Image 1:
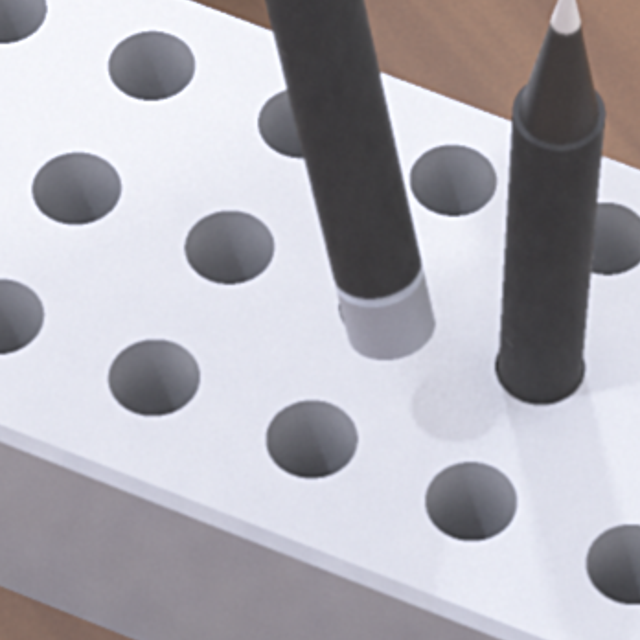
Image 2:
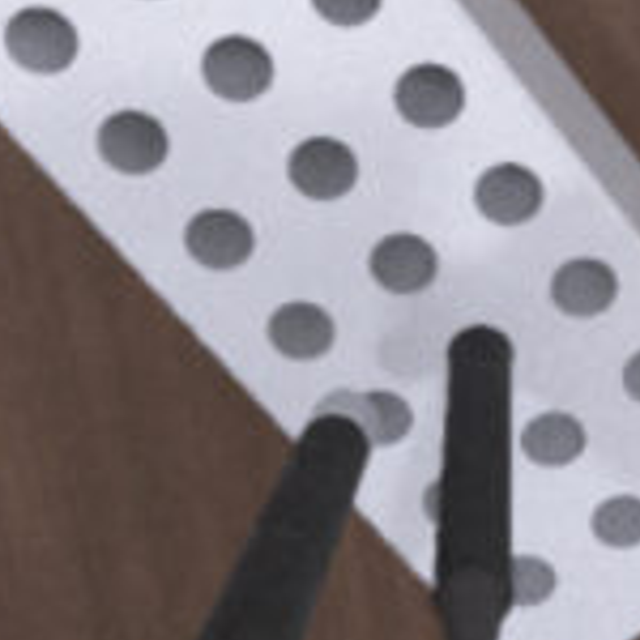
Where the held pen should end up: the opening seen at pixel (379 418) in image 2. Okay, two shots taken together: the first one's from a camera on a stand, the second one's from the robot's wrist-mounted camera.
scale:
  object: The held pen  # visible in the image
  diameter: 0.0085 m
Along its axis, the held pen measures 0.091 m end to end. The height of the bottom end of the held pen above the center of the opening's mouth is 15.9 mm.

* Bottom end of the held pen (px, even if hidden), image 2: (346, 420)
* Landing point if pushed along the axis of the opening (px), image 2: (360, 345)
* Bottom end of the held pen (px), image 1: (393, 336)
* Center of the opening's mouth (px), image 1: (471, 501)
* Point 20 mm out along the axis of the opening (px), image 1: (476, 394)

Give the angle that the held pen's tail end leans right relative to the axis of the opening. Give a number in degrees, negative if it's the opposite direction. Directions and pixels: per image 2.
-5
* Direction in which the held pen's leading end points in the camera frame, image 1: [0.09, 0.68, 0.73]
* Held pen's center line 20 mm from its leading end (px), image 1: (357, 182)

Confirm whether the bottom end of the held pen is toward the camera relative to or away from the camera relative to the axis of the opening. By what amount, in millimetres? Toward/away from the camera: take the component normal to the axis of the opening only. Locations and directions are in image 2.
Toward, 11.0 mm

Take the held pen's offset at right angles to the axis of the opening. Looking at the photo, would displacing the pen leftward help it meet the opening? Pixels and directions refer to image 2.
No
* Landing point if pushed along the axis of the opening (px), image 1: (392, 422)

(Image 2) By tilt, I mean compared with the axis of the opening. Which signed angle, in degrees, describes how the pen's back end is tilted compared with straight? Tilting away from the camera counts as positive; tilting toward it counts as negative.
-15°
